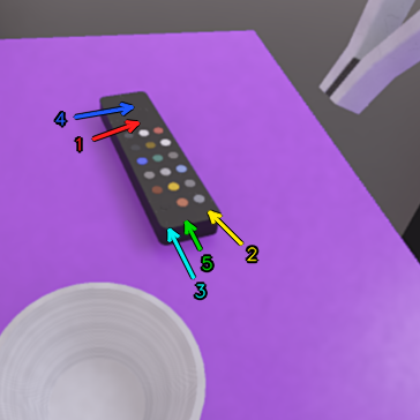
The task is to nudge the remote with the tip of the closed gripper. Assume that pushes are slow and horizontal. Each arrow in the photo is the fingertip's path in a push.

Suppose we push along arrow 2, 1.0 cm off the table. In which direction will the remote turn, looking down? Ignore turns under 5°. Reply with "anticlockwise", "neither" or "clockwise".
neither
